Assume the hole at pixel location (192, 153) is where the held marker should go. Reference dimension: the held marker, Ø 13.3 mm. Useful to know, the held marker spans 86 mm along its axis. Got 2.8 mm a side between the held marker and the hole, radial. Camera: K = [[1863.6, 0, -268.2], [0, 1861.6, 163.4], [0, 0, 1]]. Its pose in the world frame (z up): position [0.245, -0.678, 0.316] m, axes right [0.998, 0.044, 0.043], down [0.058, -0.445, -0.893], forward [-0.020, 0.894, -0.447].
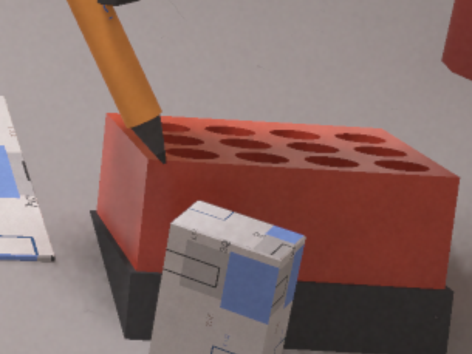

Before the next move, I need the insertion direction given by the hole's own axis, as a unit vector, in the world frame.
[0.00, -0.25, -0.97]
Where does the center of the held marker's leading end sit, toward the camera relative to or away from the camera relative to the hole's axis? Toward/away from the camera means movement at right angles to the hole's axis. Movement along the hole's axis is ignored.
Toward
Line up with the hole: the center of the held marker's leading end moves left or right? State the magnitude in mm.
Right, 8.9 mm
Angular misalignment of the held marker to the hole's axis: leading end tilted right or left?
Right
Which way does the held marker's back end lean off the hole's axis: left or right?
Left
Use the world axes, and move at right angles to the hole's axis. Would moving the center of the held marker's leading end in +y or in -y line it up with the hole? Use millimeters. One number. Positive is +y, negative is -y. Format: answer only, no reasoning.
22.0
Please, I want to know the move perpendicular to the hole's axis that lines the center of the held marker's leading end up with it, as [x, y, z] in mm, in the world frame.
[14.1, 22.0, -5.6]
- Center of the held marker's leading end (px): x=165, y=163
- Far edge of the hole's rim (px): x=192, y=148
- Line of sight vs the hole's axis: 79°
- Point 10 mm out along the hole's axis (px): x=195, y=126
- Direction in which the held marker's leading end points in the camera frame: [0.44, 0.90, 0.06]
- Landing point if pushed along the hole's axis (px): x=164, y=164
